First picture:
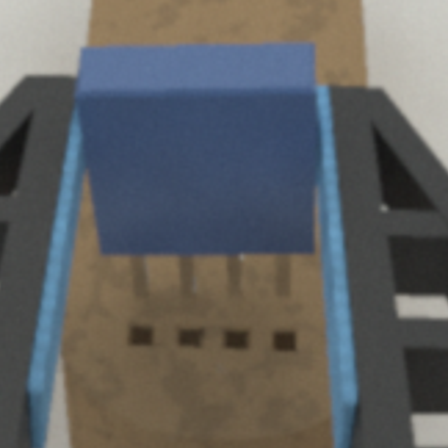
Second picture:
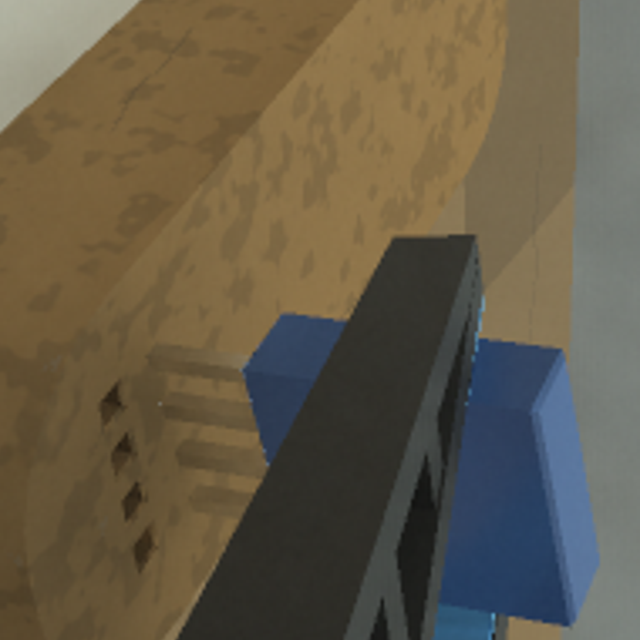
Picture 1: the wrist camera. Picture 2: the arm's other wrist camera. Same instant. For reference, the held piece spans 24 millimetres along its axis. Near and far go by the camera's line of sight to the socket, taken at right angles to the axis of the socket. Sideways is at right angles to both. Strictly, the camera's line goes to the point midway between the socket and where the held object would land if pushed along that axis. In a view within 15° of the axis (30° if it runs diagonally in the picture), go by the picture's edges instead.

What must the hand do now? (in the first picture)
Swing the held piece's back end 4° right, pivoting on its tip. Shift the held piece 0.0037 m to the near side. Then slide it straight in.
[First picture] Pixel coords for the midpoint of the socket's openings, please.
(213, 337)
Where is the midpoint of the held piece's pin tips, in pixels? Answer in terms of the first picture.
(212, 291)
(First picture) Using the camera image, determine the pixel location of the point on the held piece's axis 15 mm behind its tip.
(202, 159)
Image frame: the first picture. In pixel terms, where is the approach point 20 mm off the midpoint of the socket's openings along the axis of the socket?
(222, 157)
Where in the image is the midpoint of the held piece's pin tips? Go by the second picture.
(174, 428)
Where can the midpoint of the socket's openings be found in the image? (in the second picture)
(129, 478)
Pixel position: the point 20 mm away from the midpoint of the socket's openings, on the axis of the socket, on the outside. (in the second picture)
(469, 555)
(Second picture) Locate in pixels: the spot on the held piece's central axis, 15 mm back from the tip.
(416, 466)
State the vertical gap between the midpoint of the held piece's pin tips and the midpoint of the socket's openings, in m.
0.0006
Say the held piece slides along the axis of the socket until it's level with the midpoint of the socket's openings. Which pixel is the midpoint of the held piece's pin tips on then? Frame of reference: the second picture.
(165, 426)
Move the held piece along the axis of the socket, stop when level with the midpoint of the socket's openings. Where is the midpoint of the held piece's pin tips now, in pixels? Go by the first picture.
(212, 296)
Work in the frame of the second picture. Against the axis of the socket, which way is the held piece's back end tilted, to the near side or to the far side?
Near side
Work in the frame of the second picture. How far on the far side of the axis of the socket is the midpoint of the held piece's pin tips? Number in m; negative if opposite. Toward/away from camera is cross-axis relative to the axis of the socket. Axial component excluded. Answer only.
0.0023
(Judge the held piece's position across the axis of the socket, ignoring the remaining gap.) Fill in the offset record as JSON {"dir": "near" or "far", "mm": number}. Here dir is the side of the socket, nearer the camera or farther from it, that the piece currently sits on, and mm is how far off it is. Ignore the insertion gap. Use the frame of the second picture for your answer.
{"dir": "far", "mm": 2.3}
